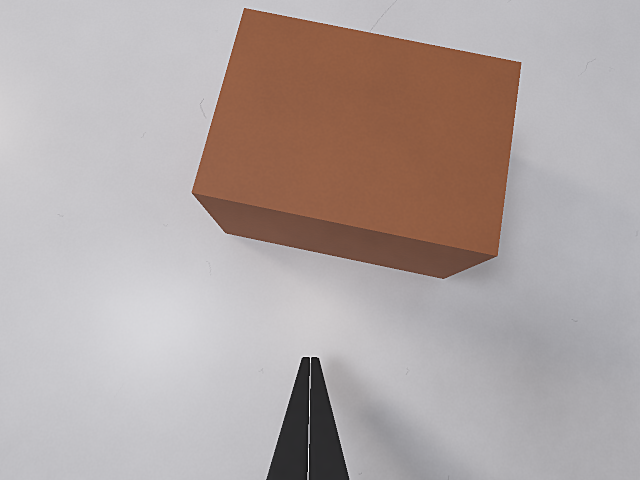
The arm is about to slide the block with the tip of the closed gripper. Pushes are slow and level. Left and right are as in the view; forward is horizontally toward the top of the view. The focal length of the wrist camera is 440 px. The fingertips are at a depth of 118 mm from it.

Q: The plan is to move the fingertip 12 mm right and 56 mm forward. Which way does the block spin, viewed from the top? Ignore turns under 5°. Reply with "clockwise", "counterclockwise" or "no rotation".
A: no rotation

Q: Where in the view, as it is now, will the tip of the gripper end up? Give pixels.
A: [351, 173]

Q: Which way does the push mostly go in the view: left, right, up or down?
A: up
